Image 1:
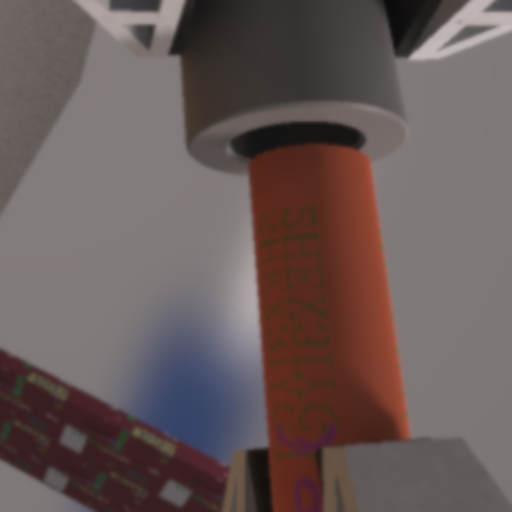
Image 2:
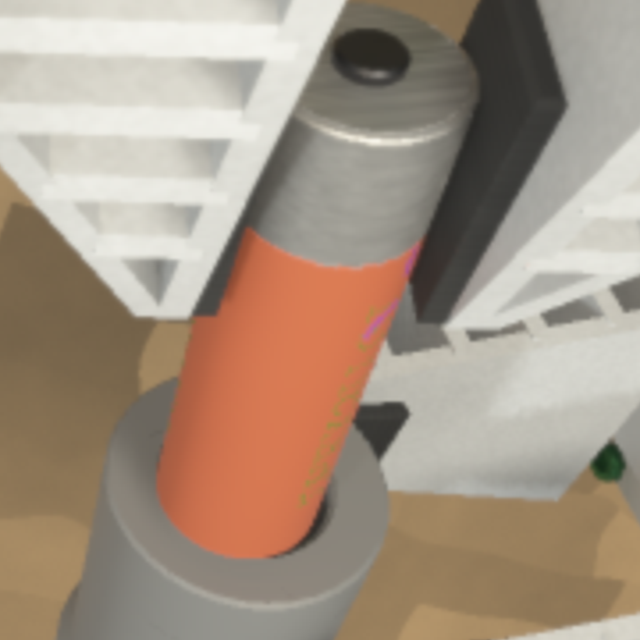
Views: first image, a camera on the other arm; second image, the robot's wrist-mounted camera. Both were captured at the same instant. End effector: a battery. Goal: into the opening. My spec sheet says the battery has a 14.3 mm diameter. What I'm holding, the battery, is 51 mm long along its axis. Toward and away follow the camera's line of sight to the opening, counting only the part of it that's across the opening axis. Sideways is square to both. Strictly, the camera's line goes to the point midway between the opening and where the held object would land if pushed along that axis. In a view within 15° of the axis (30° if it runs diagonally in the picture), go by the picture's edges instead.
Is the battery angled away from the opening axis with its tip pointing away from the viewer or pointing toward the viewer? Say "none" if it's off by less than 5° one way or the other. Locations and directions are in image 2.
none

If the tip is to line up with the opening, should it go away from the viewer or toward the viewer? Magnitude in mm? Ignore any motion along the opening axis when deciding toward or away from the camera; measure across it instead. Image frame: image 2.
2.7 mm away

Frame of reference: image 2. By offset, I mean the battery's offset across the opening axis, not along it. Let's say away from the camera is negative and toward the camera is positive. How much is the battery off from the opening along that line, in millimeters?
+2.7 mm
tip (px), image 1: x=307, y=162
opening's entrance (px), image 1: x=294, y=145
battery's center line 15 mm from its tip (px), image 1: x=321, y=287
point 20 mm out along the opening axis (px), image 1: x=316, y=317
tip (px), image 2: x=235, y=491
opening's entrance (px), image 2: x=246, y=479
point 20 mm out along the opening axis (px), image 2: x=290, y=347
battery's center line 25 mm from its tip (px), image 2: x=290, y=313
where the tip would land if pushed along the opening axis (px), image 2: x=232, y=500
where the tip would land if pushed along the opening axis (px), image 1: x=306, y=151

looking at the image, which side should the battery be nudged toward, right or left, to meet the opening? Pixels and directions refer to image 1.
left

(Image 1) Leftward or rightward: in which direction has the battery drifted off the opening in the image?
Rightward
